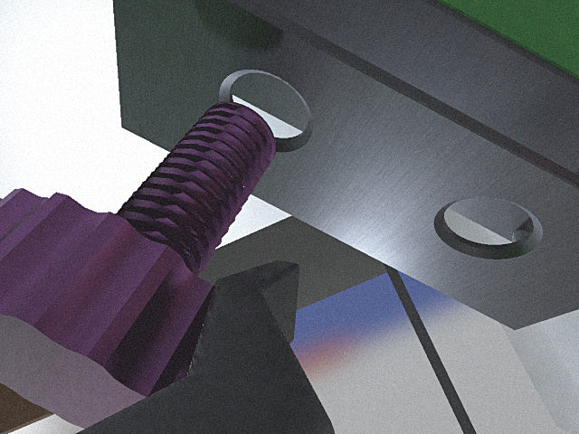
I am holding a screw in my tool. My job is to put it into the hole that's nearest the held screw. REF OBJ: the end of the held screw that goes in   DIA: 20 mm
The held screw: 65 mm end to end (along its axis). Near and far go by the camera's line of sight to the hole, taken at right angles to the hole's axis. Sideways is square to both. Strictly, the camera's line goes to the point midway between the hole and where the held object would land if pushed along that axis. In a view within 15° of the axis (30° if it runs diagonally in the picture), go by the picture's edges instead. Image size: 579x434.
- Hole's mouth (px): (265, 114)
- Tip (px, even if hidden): (239, 135)
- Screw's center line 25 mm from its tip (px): (189, 203)
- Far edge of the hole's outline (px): (250, 137)
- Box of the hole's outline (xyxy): [226, 77, 305, 146]
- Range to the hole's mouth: 11.1 cm
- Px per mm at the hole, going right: 4.1
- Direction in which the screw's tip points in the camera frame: [0.35, -0.68, 0.65]
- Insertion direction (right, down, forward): [0.36, -0.76, 0.53]
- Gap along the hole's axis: 8 mm
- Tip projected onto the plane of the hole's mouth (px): (252, 116)
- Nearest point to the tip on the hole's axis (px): (252, 134)
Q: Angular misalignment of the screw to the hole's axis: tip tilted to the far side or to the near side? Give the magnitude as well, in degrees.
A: 8° to the far side
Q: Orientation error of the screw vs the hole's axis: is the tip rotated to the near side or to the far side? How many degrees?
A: 8° to the far side
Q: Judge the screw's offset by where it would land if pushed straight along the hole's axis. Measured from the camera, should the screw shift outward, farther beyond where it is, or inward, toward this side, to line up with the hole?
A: Inward
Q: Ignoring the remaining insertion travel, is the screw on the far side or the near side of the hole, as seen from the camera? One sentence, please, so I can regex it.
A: It is on the far side.
